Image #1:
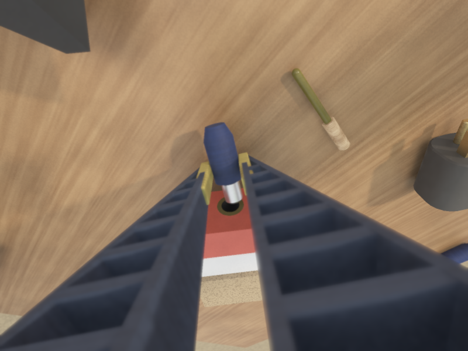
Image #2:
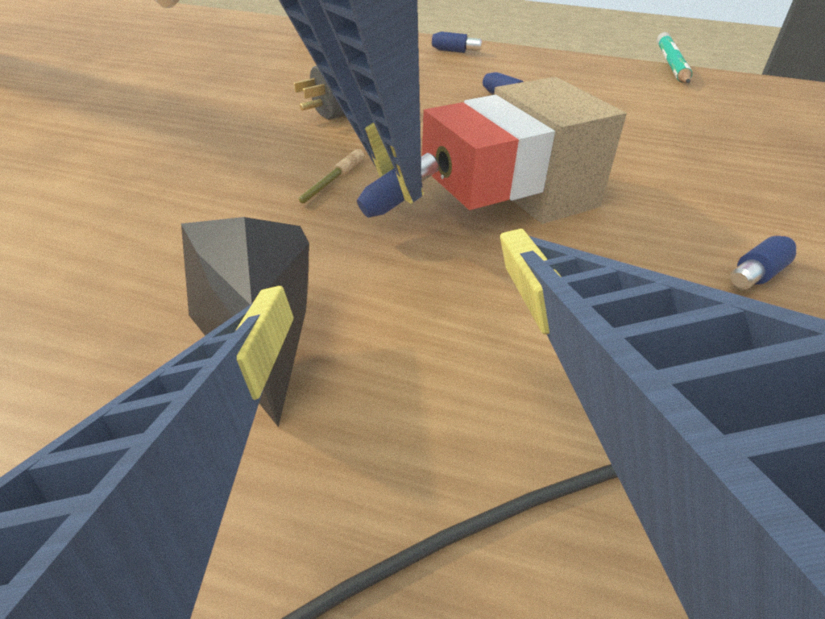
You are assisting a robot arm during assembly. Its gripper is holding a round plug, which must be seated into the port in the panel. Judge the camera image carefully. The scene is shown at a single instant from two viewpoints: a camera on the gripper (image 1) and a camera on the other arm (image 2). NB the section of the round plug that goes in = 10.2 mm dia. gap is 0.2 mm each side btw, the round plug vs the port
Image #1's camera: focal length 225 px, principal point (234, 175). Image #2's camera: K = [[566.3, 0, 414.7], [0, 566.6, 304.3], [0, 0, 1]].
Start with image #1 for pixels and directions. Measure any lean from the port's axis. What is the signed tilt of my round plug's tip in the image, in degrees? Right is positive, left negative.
6.8°

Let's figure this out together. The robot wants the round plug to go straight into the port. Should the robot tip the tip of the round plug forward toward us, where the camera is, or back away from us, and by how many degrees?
Back away from us, 18.3 degrees.

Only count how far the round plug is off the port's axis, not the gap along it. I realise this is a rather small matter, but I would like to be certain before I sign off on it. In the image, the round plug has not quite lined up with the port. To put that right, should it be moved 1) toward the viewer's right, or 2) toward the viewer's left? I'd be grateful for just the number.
2

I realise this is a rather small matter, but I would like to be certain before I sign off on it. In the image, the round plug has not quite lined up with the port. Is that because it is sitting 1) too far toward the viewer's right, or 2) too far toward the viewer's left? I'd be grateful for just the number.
1

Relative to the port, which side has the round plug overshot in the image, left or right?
Right
